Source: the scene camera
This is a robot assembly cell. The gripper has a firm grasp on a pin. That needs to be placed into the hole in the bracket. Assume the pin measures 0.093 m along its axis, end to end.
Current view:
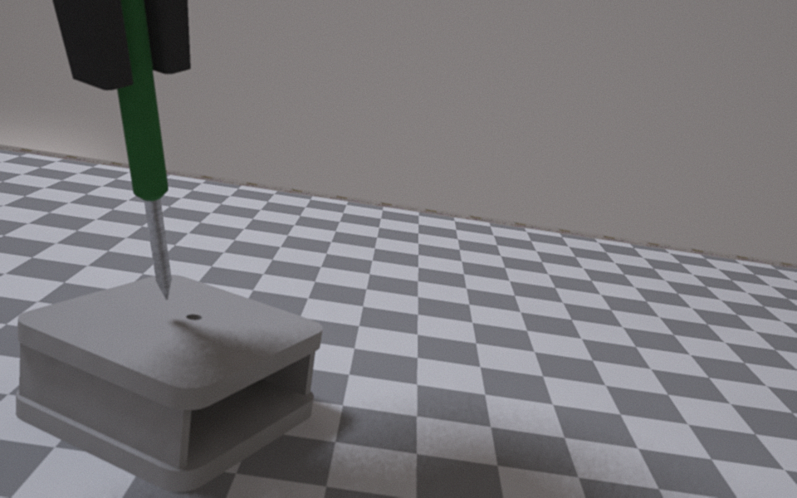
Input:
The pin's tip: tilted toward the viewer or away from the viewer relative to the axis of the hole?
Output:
Away

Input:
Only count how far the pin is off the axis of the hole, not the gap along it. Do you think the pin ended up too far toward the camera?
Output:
Yes

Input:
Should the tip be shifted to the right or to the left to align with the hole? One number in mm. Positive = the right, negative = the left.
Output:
+8.4

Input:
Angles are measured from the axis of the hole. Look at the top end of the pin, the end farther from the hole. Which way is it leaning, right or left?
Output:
Left
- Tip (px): x=166, y=299
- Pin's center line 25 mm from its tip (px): x=156, y=225
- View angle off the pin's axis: 59 deg
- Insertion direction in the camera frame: [-0.15, 0.95, 0.27]
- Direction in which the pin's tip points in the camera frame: [-0.02, 0.87, 0.49]
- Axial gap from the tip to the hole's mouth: 6.3 mm
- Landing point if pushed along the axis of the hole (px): x=165, y=318
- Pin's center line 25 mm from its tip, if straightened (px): x=172, y=219
